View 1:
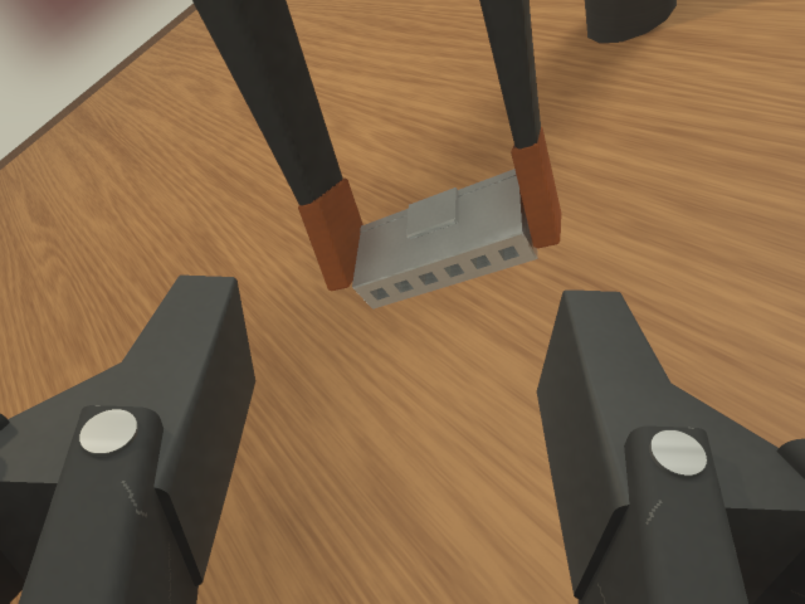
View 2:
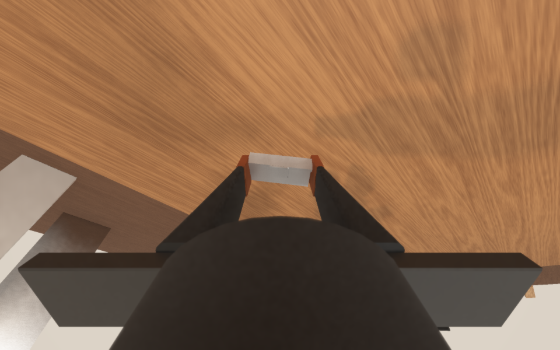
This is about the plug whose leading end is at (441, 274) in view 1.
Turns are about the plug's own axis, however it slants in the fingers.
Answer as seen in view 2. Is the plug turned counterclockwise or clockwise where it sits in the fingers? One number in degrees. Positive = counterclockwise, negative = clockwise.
-8

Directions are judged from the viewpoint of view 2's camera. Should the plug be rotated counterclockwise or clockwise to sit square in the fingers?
counterclockwise
